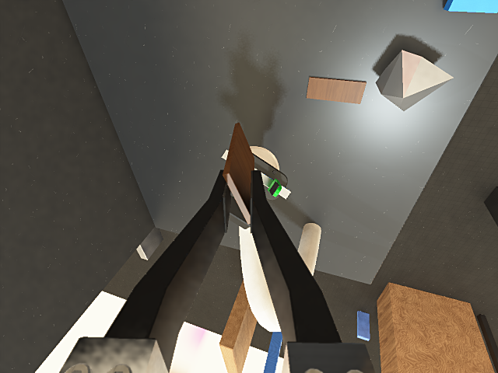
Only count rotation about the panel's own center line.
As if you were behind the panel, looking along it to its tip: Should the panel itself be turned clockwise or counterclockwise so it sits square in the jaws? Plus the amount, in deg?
clockwise, 22°

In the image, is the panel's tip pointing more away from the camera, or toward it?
away

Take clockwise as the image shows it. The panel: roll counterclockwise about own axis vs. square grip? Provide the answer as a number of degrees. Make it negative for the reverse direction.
22

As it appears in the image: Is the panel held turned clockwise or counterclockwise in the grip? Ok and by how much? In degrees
counterclockwise, 22°
